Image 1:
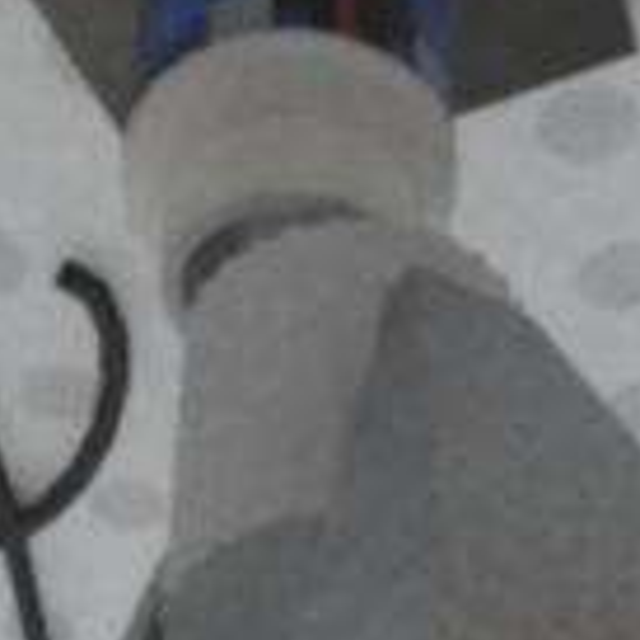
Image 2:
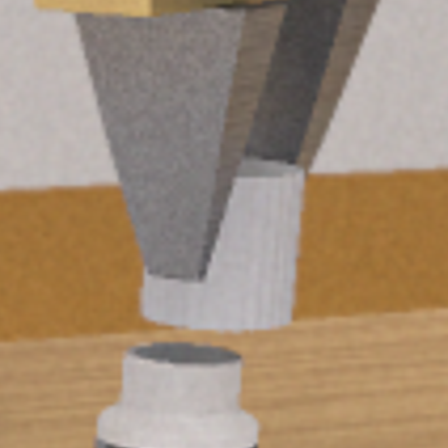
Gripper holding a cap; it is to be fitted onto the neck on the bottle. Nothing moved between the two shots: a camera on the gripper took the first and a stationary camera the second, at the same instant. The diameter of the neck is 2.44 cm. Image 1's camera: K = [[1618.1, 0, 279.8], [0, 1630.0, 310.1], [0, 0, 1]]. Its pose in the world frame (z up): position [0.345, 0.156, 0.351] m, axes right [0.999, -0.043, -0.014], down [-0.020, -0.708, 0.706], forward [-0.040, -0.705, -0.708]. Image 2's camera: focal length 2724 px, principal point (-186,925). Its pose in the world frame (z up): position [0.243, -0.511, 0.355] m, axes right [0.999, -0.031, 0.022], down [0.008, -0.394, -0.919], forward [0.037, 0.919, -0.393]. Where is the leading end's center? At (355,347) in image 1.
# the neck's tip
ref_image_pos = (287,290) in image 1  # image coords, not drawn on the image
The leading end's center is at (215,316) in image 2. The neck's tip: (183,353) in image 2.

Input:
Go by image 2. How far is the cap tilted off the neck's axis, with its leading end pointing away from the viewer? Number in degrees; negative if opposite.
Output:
0

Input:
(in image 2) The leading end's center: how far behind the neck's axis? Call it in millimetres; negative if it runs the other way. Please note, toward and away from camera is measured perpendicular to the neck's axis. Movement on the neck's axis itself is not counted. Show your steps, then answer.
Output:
Image 2: leading end at (215,316), neck at (183,353)
Image 1: leading end at (355,347), neck at (287,290)
Let g be the gap along the axis, d the offset away from image 2's camera, and s the offset to the right in image 2
s ≈ 6.1 mm
In image 2 it looks 7.8 mm out along the axis: 0.98 g + 0.19 d = 7.8
In image 1 it looks 4.9 mm out along the axis: 0.7 g - 0.71 d + 0.09 s = 4.9
Solving: g = 7.7 mm, d = 1.4 mm
Answer: +1.4
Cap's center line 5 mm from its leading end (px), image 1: (356,389)
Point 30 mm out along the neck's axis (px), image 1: (283,555)
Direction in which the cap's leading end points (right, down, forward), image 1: [0.01, -0.71, 0.71]
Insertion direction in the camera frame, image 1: [0.01, -0.71, 0.71]
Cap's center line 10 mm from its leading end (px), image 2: (219,267)
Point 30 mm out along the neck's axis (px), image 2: (194,205)
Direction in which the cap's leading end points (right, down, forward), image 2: [-0.02, 0.92, 0.39]
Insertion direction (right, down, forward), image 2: [-0.02, 0.92, 0.39]
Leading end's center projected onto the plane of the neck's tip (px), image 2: (212,354)
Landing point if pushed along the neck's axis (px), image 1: (354,287)
